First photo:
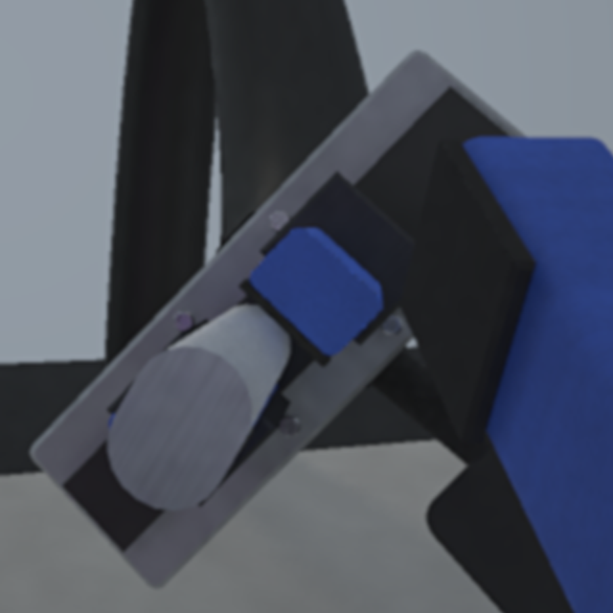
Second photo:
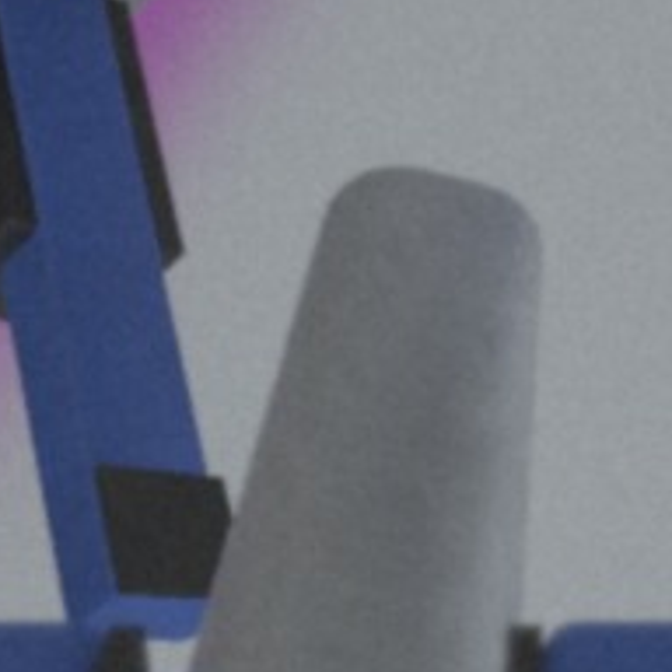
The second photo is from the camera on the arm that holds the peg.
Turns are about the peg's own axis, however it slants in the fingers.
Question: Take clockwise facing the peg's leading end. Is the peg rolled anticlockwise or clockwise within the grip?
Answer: Anticlockwise

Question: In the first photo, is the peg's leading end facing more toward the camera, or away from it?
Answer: Toward
